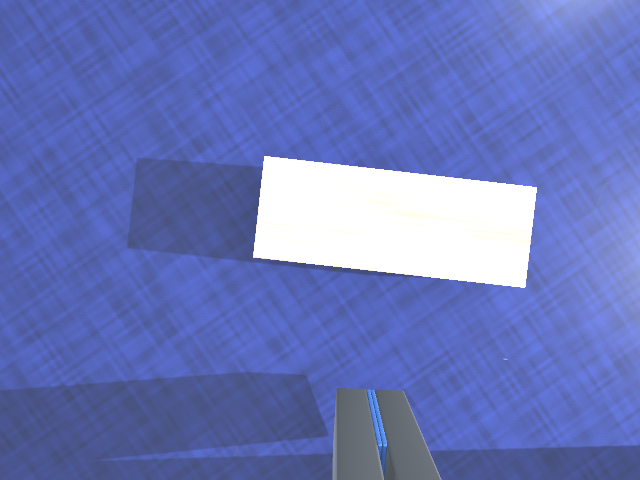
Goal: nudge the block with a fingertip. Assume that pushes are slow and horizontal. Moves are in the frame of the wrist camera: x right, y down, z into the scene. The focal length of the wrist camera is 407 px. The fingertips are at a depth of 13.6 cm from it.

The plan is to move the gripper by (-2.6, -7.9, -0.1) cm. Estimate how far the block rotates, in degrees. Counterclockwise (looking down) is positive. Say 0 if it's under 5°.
-39

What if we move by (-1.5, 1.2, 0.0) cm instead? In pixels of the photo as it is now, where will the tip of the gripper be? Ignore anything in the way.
(323, 455)

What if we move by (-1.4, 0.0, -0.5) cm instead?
(325, 426)
